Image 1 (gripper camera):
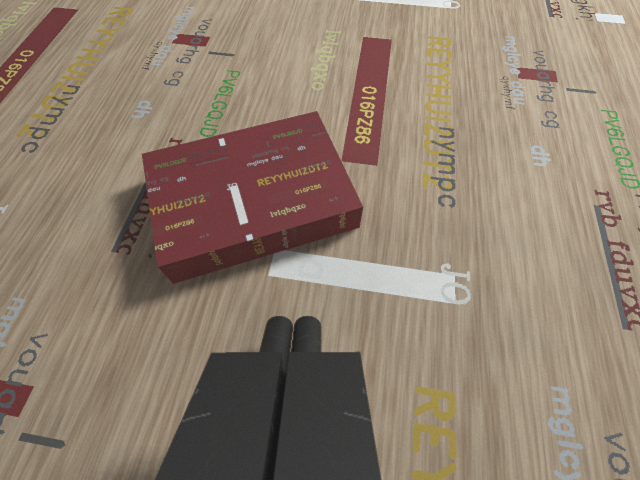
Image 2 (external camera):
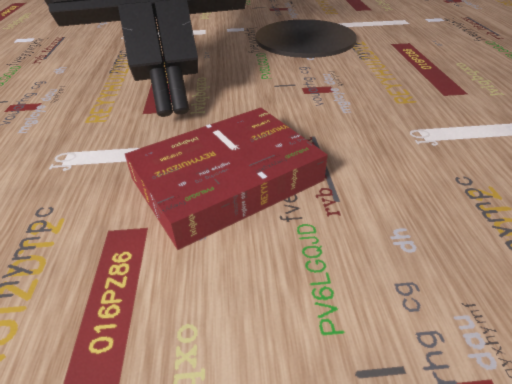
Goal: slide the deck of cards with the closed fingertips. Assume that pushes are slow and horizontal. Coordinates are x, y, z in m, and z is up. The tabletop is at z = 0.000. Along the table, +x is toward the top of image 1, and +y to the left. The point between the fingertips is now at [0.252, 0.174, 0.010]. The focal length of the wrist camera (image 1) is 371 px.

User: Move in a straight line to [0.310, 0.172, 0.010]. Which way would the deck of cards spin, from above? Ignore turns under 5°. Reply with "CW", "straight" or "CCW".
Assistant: CCW
